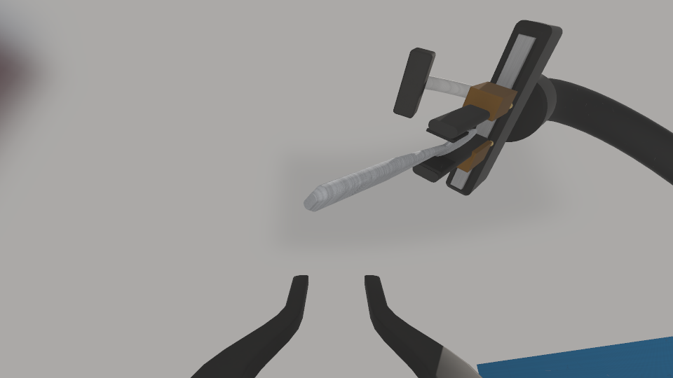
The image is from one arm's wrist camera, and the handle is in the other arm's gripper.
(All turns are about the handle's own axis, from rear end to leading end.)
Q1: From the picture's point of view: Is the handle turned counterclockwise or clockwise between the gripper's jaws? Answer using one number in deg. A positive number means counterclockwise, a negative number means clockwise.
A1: -28
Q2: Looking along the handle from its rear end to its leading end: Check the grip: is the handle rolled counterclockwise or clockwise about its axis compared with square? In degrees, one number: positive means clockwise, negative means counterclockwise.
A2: -28
